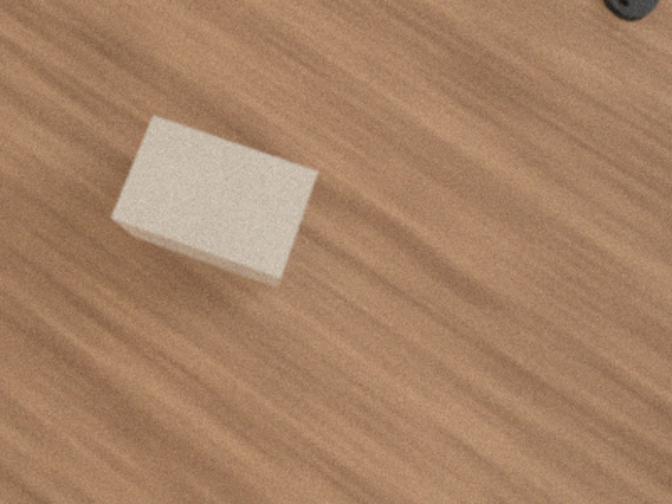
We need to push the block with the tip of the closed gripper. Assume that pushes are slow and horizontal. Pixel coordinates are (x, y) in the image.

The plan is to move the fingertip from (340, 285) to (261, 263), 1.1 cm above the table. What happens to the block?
It slides, and turns clockwise by about 10° (seen from above).
